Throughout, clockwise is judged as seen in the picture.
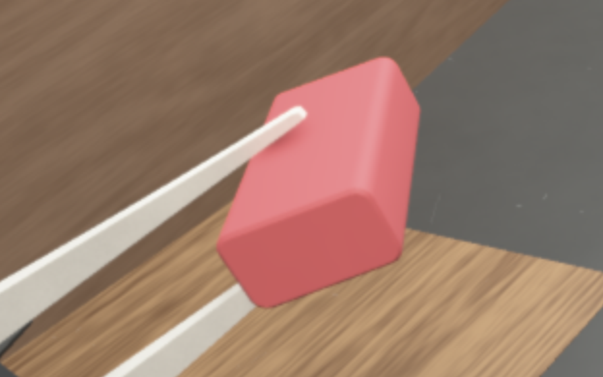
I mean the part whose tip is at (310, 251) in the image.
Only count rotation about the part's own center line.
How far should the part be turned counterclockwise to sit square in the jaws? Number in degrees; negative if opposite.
+15
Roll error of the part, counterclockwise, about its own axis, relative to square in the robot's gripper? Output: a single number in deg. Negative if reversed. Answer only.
-15
